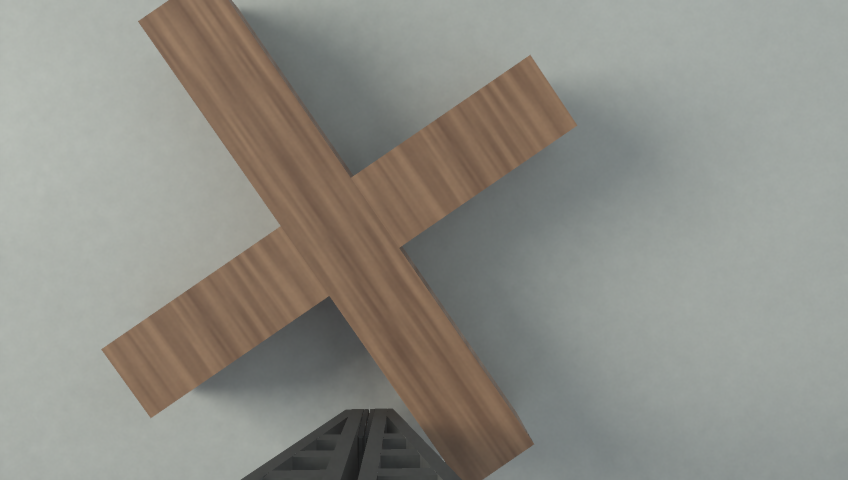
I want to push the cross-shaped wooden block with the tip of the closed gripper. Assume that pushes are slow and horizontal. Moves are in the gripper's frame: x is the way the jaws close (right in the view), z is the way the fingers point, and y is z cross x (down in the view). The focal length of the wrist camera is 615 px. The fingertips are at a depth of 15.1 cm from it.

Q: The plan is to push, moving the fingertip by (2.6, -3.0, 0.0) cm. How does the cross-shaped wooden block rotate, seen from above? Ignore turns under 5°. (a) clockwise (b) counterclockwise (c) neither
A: b
